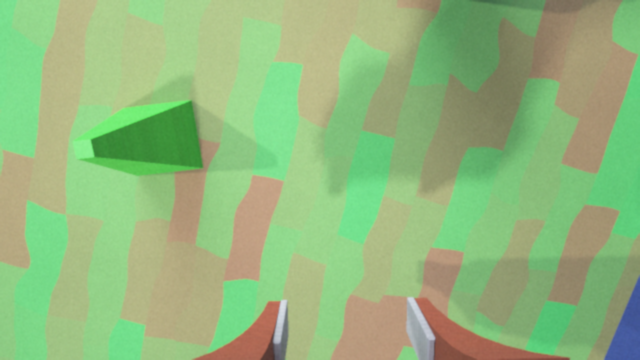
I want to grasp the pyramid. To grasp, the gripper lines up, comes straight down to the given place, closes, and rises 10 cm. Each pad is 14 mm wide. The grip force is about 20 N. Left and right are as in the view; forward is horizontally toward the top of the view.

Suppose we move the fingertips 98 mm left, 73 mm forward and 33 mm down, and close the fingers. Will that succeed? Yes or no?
Yes
